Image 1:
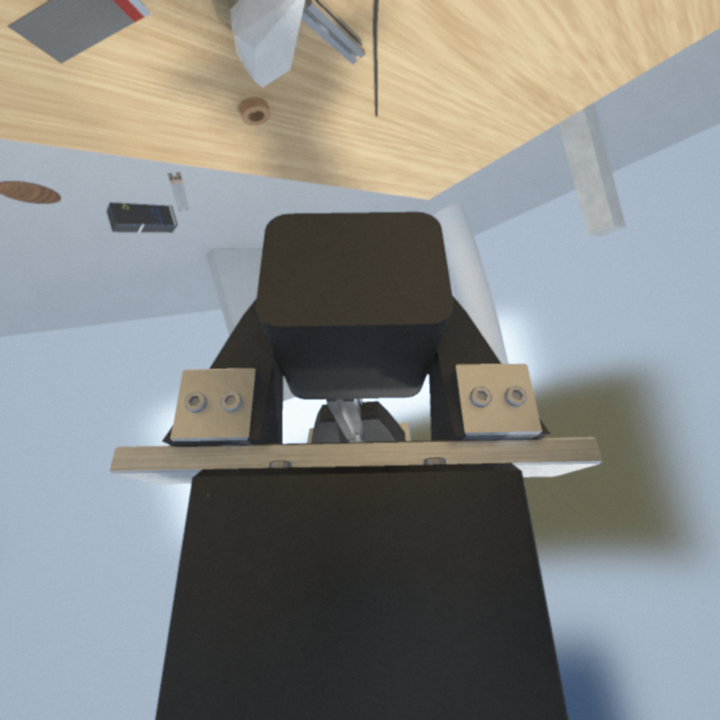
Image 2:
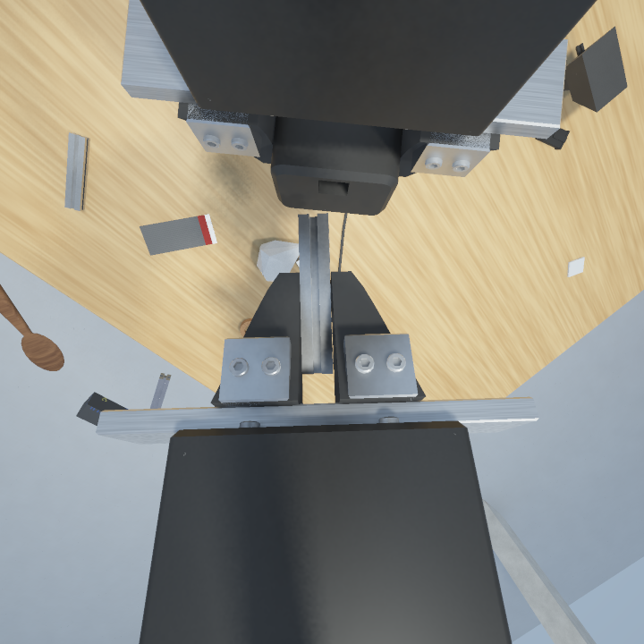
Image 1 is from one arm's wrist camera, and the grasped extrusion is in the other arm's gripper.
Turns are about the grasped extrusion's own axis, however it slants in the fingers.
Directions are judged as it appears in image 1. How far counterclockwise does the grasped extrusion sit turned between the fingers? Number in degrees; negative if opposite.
-4
